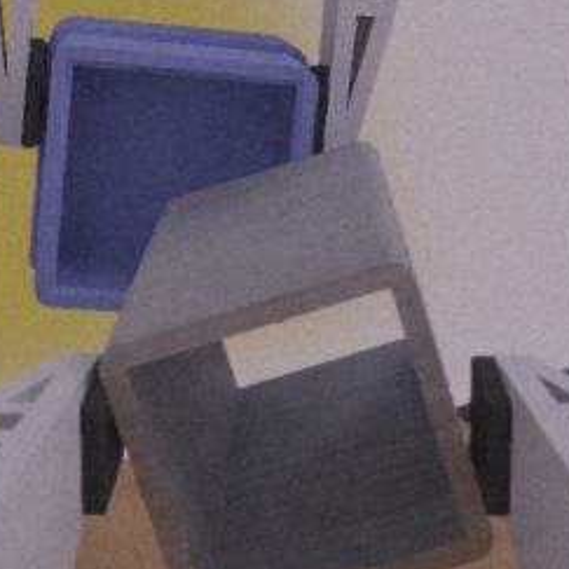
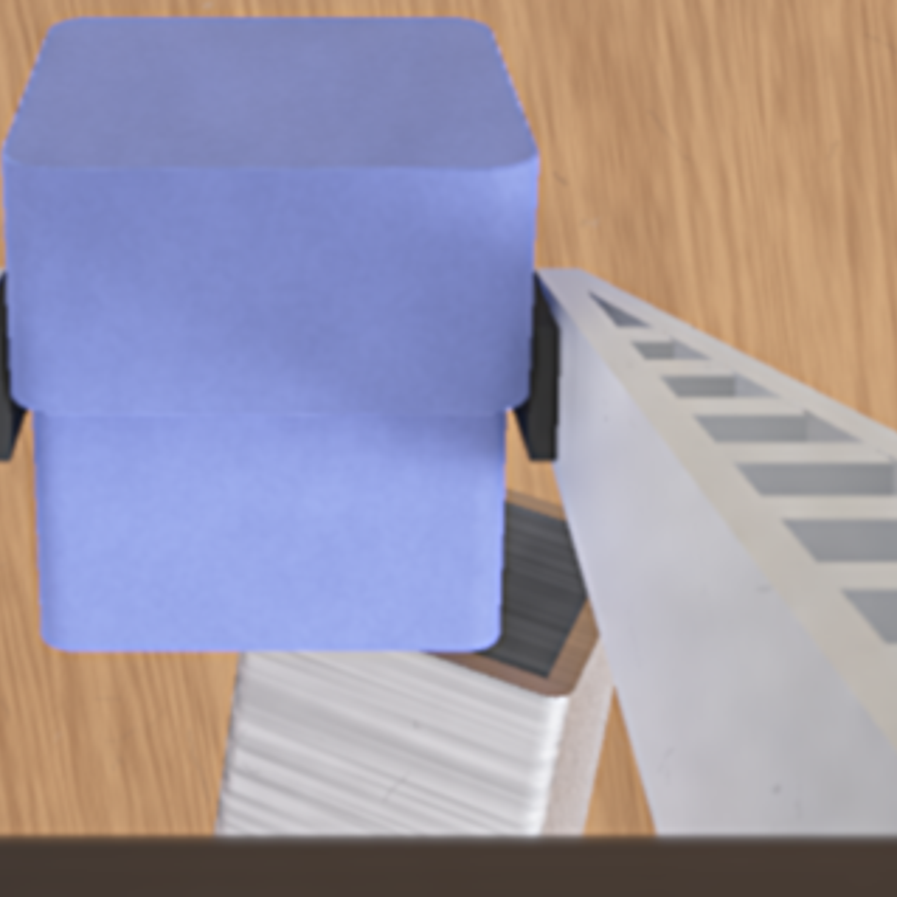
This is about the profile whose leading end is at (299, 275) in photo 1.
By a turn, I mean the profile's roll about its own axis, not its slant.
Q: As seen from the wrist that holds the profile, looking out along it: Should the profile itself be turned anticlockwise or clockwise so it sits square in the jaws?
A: clockwise
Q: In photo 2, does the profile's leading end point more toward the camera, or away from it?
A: toward
